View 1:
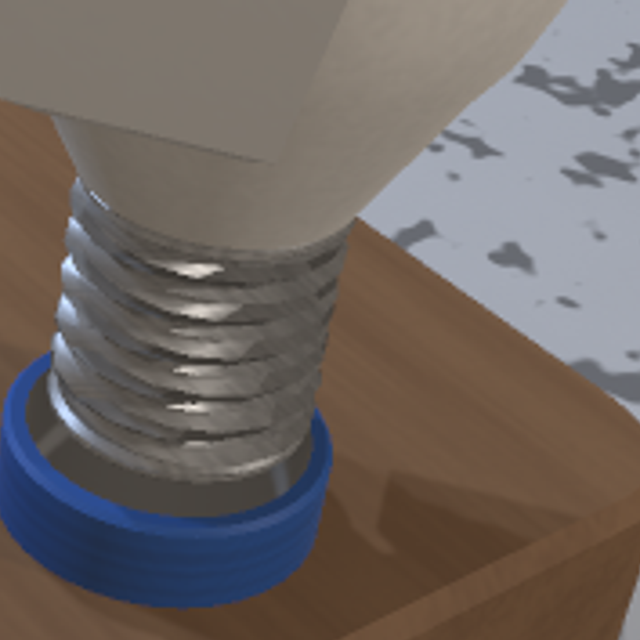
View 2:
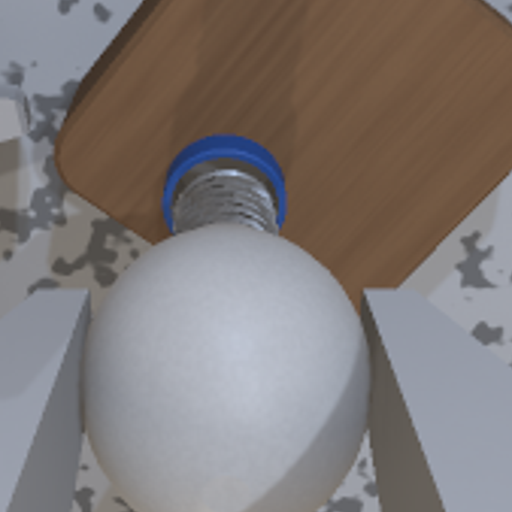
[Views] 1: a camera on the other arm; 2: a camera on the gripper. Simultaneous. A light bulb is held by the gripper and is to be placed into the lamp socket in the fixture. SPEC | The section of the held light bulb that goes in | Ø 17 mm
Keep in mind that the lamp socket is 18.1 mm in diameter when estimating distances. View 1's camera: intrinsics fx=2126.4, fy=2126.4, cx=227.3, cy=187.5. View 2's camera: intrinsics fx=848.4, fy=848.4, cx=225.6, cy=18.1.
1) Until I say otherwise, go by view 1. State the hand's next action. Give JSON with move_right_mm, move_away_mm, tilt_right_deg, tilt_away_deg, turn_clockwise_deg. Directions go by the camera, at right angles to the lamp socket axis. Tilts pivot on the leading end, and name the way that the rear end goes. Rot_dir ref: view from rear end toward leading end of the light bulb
{"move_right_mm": -0.3, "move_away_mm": -0.2, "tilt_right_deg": 0, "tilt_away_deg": 0, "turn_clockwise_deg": 0}
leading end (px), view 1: (177, 404)
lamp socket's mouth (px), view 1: (170, 423)
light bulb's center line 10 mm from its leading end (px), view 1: (201, 270)
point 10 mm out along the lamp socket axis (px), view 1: (193, 290)
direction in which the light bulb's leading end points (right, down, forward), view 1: [-0.15, 0.85, 0.50]
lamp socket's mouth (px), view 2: (224, 206)
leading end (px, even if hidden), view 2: (226, 212)
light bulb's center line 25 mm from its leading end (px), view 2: (226, 307)
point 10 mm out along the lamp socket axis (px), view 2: (224, 240)
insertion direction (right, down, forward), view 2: [0.00, -0.30, 0.95]
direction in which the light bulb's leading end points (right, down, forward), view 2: [0.00, -0.30, 0.95]
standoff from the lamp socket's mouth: 1.4 mm
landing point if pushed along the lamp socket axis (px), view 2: (226, 208)
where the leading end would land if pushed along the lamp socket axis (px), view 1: (174, 422)
